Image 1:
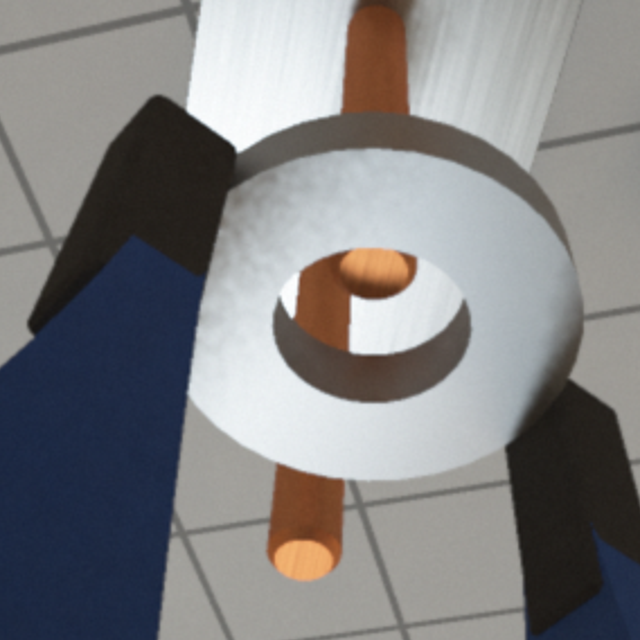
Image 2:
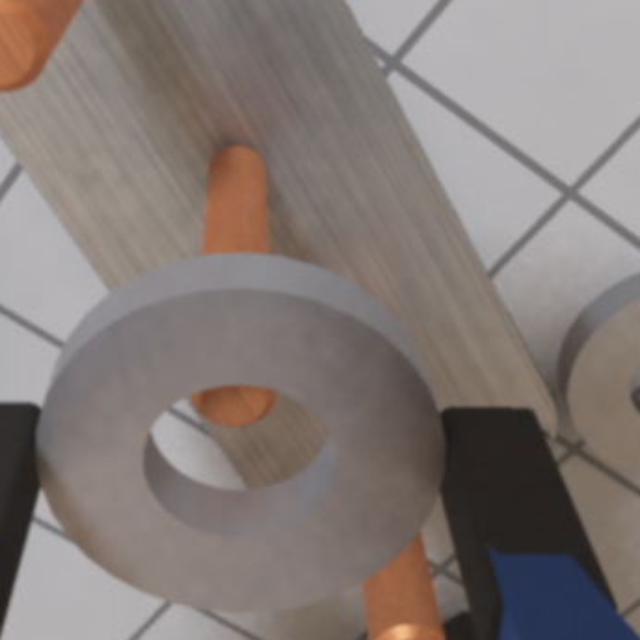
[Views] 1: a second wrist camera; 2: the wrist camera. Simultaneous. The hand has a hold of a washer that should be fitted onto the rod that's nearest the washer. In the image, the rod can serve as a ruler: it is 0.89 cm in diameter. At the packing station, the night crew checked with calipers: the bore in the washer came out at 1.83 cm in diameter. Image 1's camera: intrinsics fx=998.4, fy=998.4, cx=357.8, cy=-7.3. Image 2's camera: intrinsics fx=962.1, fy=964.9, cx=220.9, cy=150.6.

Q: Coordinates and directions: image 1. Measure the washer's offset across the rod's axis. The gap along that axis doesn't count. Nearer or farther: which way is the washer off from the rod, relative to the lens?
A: Nearer
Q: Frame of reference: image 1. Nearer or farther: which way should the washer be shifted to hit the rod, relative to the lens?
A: Farther
